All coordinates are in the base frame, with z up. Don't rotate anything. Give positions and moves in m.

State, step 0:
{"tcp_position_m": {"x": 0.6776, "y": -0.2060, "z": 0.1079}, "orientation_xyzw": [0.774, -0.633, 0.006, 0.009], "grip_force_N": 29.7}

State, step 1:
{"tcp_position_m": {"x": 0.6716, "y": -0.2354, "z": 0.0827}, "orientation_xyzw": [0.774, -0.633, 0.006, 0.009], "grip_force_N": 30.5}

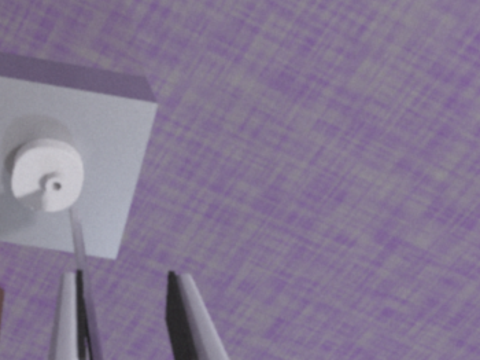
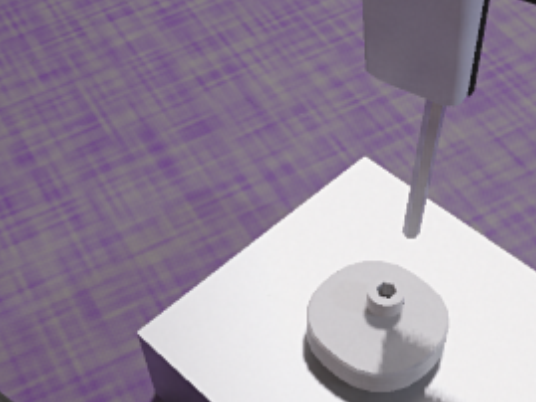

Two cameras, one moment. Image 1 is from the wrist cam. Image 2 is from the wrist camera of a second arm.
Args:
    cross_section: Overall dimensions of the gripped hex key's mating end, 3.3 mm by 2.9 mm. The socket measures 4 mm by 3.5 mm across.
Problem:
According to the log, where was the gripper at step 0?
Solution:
{"x": 0.6776, "y": -0.2060, "z": 0.1079}
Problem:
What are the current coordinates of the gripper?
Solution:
{"x": 0.6716, "y": -0.2354, "z": 0.0827}
